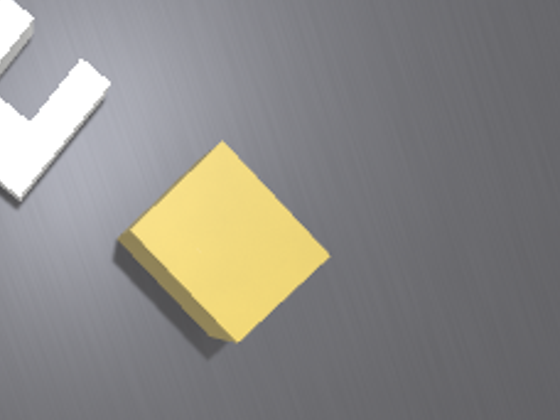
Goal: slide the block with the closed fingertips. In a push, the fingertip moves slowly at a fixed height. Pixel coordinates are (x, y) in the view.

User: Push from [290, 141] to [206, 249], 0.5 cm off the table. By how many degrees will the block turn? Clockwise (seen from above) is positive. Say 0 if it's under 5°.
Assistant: 0
